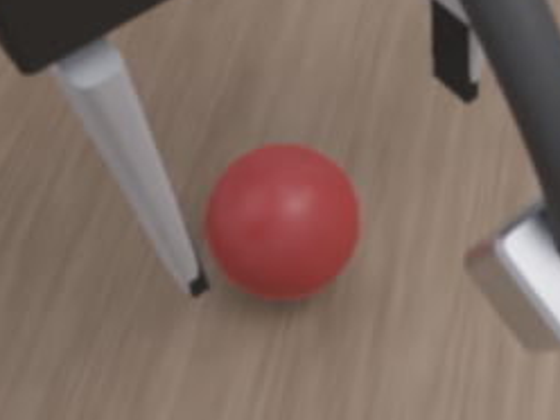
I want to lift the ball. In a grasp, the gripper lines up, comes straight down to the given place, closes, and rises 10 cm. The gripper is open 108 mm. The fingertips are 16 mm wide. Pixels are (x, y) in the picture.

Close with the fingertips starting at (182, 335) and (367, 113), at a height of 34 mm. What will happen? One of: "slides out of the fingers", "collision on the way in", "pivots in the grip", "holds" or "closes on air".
holds
